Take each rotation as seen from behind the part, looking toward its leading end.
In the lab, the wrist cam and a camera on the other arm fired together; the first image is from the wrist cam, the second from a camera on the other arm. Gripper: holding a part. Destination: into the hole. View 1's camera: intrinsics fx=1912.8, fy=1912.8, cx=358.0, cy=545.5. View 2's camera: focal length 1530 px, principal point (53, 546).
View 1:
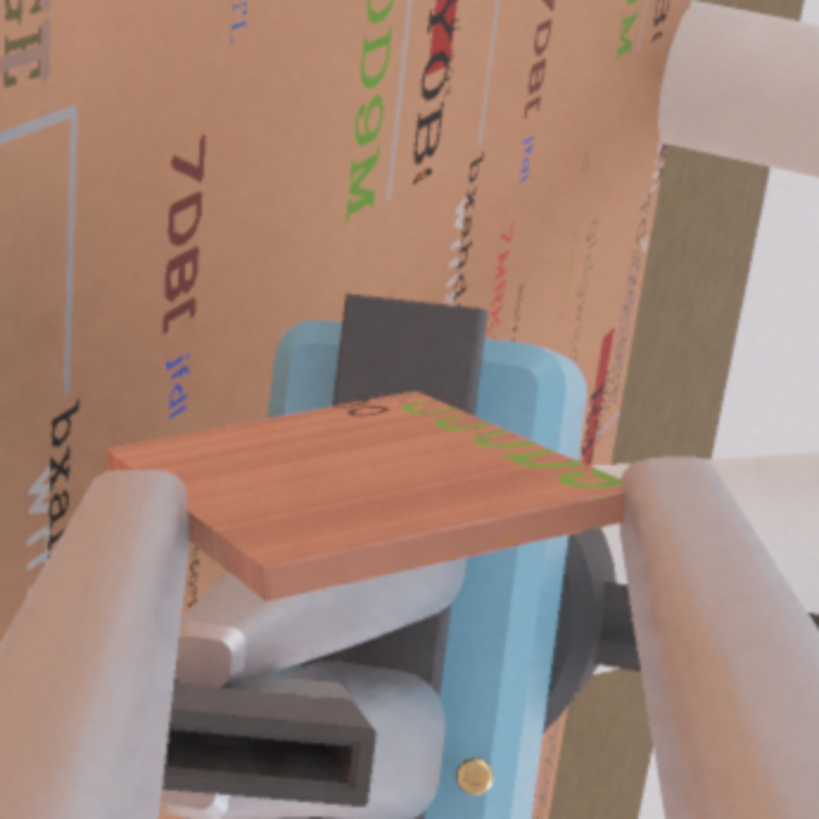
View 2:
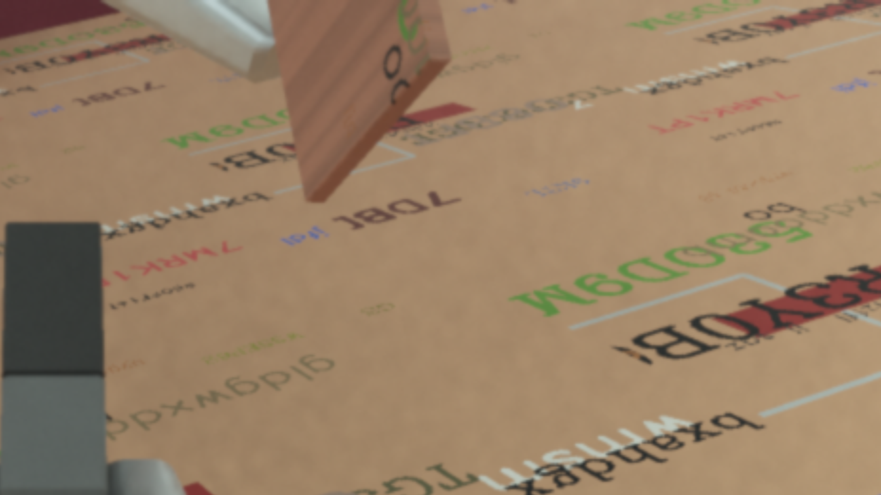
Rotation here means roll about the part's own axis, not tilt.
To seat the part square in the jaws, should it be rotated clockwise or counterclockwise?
clockwise
